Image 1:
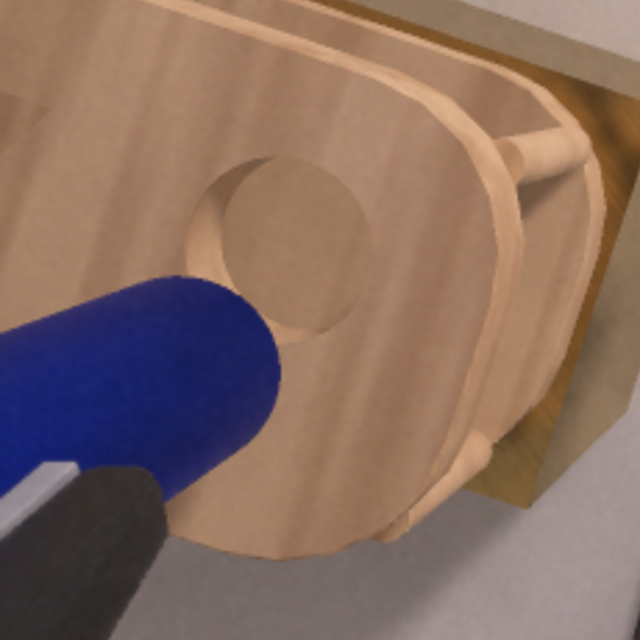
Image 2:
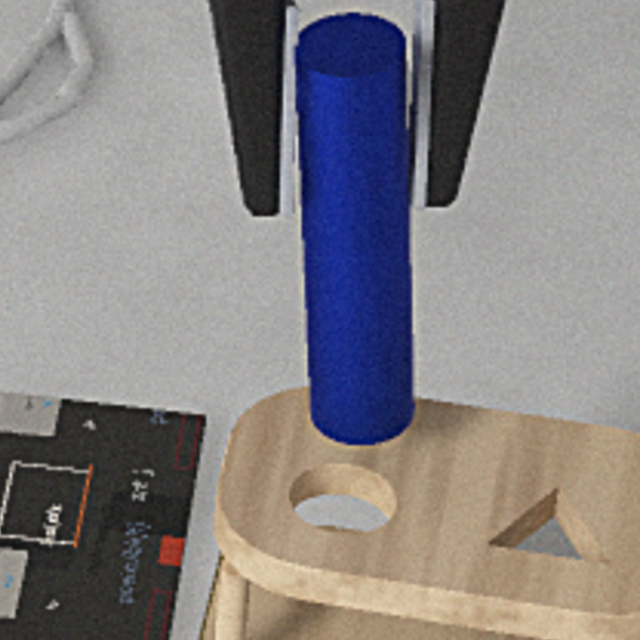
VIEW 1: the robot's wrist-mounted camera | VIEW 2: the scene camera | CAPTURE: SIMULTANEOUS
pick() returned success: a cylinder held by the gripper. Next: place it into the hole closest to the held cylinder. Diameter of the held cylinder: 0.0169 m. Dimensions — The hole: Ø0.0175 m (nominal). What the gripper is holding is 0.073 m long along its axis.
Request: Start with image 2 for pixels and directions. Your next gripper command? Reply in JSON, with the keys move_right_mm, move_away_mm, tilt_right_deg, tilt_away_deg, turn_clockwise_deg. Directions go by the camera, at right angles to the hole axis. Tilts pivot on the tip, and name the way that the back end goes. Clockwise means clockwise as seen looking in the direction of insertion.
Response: {"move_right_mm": -1.6, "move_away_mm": -10.0, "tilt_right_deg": 6, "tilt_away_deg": 1, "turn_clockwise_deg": 0}
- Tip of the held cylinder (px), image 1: (178, 373)
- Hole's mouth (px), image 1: (278, 250)
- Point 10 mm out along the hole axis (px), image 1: (225, 265)
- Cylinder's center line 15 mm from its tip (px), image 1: (98, 415)
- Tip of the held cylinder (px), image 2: (362, 411)
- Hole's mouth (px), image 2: (343, 498)
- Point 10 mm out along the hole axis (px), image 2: (348, 451)
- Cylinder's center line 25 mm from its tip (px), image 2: (358, 291)
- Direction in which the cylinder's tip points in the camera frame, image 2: [0.12, 0.77, 0.62]
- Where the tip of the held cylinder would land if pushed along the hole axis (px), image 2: (357, 459)
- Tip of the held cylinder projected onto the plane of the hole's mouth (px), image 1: (236, 349)

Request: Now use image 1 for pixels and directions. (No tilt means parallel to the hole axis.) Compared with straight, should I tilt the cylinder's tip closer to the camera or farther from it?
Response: Closer to the camera.

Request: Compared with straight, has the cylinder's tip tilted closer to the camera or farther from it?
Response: Farther from the camera.
